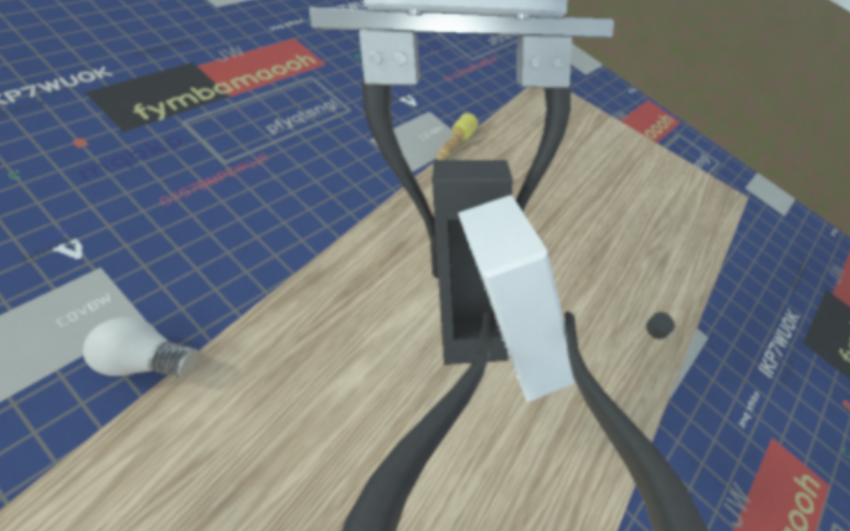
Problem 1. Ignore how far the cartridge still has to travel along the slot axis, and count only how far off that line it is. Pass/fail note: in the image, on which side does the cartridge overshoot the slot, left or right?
Right
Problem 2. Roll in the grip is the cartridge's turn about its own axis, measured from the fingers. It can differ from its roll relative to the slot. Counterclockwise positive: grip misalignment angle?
+14°
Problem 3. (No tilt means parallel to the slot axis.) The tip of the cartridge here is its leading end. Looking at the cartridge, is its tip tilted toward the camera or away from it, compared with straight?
toward
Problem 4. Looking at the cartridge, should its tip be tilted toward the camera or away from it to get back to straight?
away
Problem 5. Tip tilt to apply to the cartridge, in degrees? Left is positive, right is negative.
-9°
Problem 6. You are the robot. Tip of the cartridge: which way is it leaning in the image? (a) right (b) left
b
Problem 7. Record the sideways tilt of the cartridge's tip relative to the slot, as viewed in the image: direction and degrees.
Left, 9°
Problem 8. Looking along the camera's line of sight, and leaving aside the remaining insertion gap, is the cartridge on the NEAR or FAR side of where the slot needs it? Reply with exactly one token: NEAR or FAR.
NEAR
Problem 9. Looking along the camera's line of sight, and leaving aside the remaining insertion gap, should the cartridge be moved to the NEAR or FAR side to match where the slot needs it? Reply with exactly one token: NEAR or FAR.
FAR
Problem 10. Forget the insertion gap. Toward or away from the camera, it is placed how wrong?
Too much toward the camera
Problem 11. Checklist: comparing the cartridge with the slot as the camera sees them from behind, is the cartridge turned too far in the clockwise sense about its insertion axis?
No
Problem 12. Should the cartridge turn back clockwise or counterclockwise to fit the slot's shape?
clockwise
